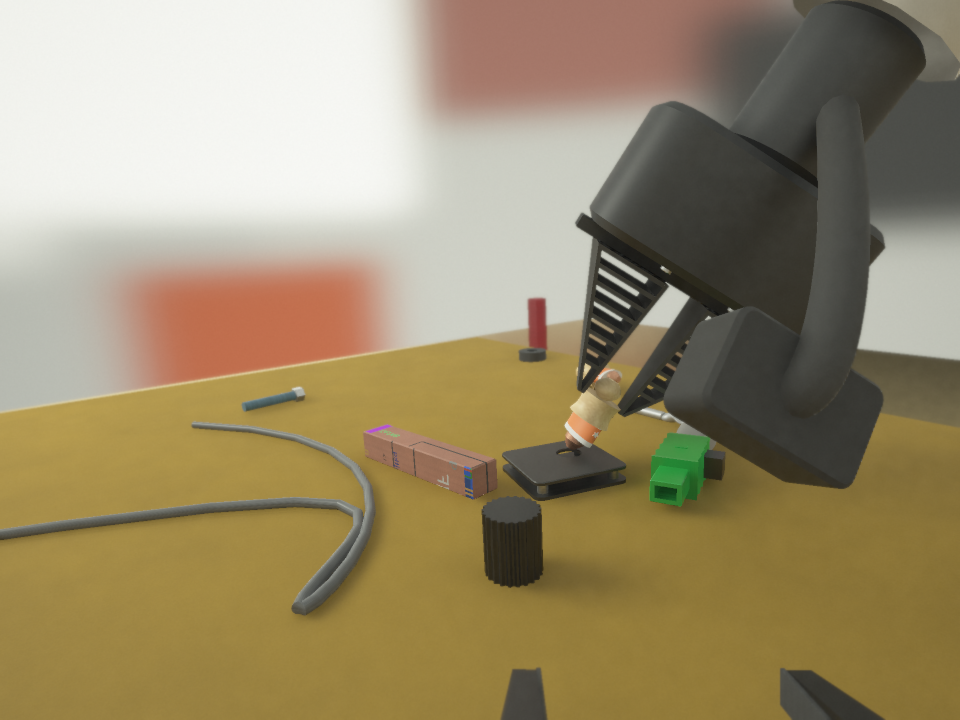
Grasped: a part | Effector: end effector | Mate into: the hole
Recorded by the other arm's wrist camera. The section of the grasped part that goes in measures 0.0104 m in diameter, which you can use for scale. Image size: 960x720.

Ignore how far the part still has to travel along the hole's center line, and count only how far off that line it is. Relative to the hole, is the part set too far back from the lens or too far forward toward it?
Too far back from the lens, 3.8 mm.
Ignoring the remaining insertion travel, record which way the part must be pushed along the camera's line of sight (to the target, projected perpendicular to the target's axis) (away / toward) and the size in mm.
Toward, 3.8 mm
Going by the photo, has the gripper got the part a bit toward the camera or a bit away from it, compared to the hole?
A bit away from the camera, 3.8 mm.
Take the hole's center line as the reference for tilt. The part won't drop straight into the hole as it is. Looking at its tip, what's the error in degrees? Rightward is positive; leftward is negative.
-33°
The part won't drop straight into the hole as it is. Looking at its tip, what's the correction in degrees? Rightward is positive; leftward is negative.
+33°
